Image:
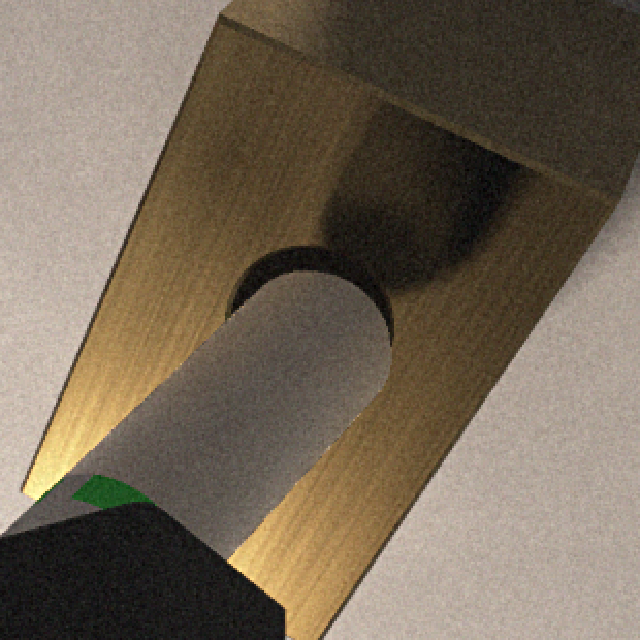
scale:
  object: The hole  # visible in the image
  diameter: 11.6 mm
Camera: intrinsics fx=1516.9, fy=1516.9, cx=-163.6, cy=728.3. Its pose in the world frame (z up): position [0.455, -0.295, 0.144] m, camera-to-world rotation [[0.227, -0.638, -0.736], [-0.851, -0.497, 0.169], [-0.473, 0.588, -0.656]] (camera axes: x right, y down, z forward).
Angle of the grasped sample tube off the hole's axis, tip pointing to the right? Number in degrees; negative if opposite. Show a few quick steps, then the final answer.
Tip at [322, 337]
20 mm back along its center line: [172, 492]
If it were straight, that would be at [235, 475]
The difference has a component of 61.5 px to the left
At about 16.13 px/mm, that's 61.5 / 16.13 = 3.8 mm
Its tail end leans asin(3.8 / 20) = 11° that way, so its tip points to the right
Final answer: +11
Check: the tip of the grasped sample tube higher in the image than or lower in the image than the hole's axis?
higher
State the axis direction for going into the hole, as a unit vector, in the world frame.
[0.00, 0.00, -1.00]
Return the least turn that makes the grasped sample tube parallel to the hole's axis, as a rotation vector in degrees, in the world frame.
[9, 10, 0]
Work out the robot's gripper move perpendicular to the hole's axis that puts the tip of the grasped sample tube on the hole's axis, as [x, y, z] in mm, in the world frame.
[-2.8, 1.5, 0.0]
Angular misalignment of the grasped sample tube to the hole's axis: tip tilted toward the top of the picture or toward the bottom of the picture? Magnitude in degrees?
up, 8°
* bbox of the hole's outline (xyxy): [229, 249, 388, 398]
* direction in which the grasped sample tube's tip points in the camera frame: [0.63, -0.61, 0.48]
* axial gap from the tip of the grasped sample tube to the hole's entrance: 5.8 mm
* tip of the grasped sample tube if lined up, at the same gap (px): [285, 360]
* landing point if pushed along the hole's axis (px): [343, 304]
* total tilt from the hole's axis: 13°
